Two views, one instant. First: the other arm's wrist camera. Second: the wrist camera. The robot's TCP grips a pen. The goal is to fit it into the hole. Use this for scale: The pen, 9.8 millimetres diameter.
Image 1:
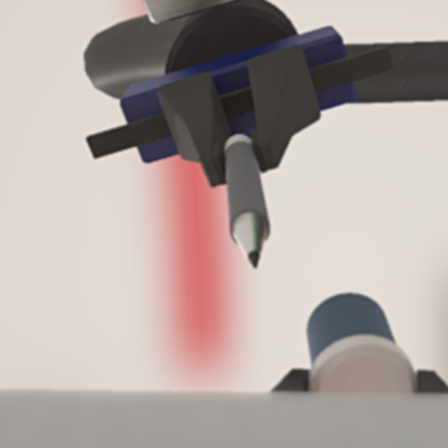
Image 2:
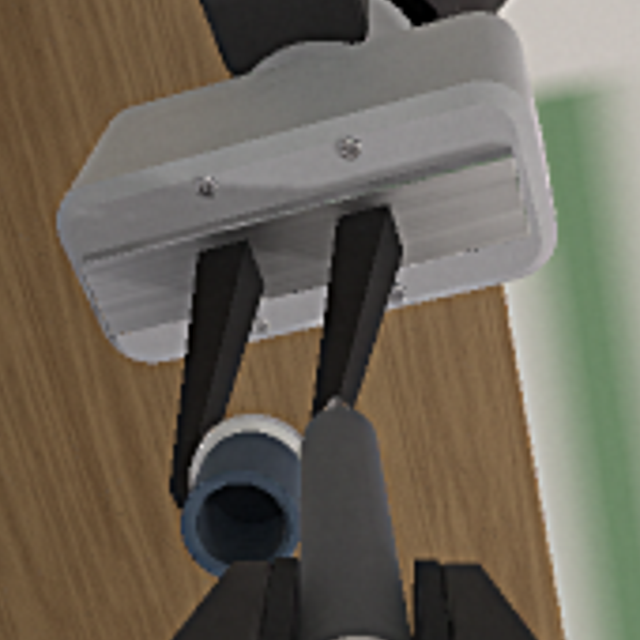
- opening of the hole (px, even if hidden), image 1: [347, 328]
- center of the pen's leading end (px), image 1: [255, 266]
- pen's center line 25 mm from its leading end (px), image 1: [249, 226]
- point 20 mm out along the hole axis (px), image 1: [337, 290]
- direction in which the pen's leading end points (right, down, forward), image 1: [0.16, 0.39, -0.91]
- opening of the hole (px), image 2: [240, 527]
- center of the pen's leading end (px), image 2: [336, 398]
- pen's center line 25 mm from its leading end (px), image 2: [340, 447]
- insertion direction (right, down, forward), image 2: [0.00, -0.29, 0.96]
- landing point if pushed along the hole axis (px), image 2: [336, 398]
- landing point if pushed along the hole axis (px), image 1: [255, 267]
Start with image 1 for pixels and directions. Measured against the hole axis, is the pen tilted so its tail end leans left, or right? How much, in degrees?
2° left
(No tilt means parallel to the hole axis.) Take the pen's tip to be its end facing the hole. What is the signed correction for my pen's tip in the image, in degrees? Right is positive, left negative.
-2°
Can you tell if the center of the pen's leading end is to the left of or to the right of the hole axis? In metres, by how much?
0.0175 m left
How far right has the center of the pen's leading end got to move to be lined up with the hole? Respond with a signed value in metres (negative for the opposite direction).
+0.0175
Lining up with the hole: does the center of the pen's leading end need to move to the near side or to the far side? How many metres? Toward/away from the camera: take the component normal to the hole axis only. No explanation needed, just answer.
0.0182 m to the far side
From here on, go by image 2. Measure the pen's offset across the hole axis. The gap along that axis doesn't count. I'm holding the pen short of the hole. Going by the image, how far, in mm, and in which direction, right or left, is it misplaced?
10.7 mm, right
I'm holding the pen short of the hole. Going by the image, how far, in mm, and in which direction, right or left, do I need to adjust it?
10.7 mm, left
